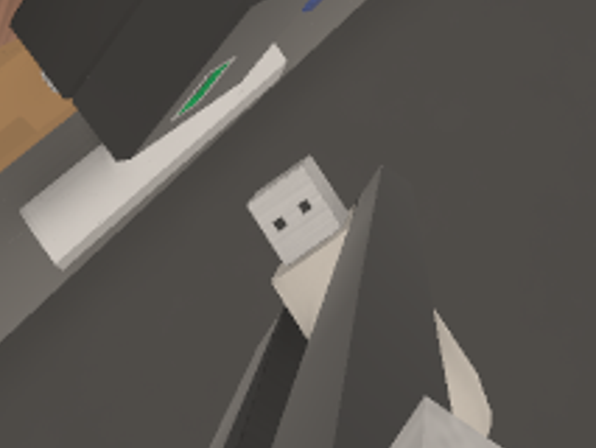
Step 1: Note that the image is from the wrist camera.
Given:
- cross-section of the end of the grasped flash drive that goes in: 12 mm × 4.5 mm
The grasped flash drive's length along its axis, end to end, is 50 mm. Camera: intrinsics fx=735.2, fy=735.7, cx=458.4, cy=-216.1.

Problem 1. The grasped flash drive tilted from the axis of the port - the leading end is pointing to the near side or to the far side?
Near side

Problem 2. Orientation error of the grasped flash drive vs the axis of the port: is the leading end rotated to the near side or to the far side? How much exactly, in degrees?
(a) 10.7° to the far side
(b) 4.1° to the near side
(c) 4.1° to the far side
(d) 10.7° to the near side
d

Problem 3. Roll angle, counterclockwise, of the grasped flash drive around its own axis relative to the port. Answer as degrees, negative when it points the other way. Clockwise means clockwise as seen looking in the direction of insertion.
-16.8

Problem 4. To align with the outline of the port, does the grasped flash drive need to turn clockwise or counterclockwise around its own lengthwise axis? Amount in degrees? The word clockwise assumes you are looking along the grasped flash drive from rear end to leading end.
Counterclockwise, 16.8°

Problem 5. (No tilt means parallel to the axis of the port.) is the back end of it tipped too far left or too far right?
left

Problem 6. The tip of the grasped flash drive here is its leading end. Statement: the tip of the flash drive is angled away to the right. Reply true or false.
true

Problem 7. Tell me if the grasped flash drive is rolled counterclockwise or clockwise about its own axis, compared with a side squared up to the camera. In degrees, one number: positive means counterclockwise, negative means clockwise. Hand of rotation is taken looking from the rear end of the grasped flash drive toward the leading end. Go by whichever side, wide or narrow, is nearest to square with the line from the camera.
31.1

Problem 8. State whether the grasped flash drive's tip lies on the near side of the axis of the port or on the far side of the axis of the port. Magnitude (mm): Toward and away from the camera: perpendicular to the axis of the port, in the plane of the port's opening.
Can't tell exactly from this view: probably between 9.0 mm to the near side and 4.0 mm to the far side. I'd look again from closer, or from another side.

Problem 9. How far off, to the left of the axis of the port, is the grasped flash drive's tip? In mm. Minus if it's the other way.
-0.2
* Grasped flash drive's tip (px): (278, 179)
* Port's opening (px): (203, 88)
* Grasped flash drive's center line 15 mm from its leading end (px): (328, 256)
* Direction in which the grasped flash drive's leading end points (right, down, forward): [-0.59, -0.80, 0.11]
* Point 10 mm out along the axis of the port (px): (239, 132)
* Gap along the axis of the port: 20.2 mm
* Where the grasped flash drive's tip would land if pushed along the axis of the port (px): (204, 87)
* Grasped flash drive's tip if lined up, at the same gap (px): (277, 179)
